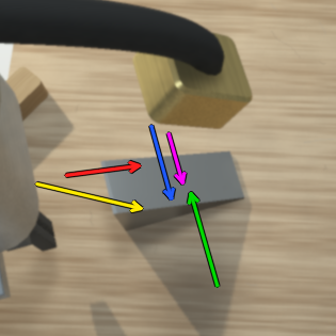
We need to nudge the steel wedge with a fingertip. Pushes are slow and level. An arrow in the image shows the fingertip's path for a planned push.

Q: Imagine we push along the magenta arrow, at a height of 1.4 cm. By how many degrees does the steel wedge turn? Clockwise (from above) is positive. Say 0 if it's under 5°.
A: 35
